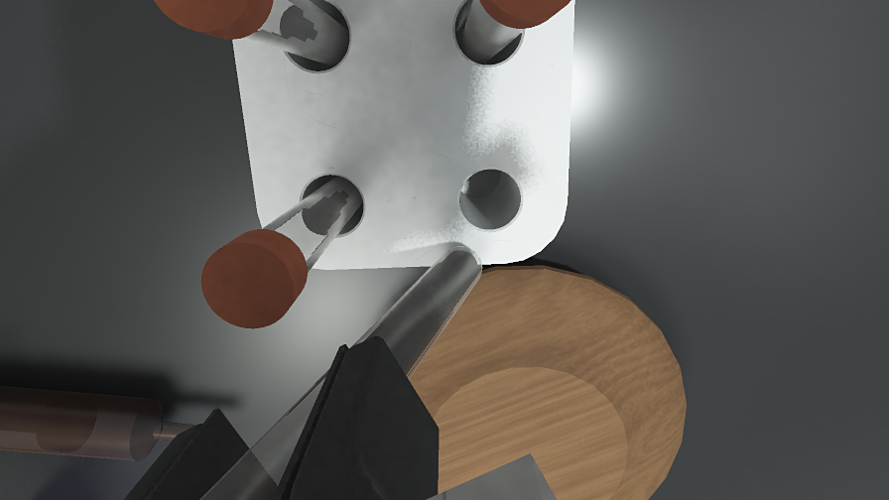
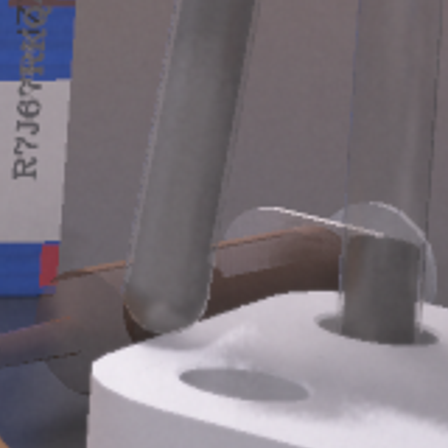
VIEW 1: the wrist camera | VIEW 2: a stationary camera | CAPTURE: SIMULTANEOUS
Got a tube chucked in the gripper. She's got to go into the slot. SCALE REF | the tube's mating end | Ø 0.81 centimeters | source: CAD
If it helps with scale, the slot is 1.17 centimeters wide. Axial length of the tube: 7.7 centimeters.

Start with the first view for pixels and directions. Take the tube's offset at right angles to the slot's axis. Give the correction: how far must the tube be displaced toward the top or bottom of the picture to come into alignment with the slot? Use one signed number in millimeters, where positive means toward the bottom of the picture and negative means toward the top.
-11.5 mm

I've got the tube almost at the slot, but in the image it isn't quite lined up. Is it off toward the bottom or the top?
bottom

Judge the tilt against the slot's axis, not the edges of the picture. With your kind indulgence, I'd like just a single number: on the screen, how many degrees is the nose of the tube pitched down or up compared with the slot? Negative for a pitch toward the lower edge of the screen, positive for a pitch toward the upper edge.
+2.9°

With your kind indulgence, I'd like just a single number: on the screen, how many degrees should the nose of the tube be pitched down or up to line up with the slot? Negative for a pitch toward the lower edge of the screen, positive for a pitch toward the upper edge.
-2.9°

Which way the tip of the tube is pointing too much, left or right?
It points too much to the right.

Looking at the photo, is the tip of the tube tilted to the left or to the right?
To the right.

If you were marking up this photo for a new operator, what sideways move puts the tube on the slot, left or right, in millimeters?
Right, 4.4 mm

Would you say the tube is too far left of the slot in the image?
Yes
